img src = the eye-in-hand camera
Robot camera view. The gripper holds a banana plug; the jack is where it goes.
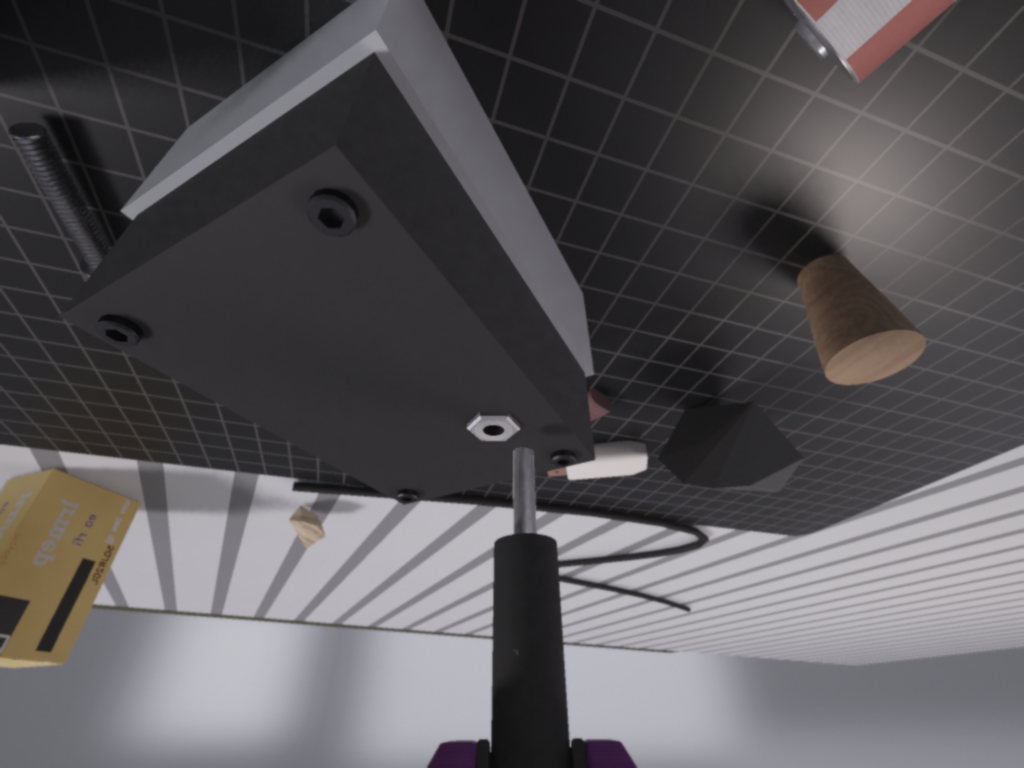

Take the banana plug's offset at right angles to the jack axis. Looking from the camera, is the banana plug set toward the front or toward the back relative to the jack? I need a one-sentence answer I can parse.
It is set toward the back.
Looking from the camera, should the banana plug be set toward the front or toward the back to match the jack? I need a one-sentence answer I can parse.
It should be set toward the front.
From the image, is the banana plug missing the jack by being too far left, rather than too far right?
No
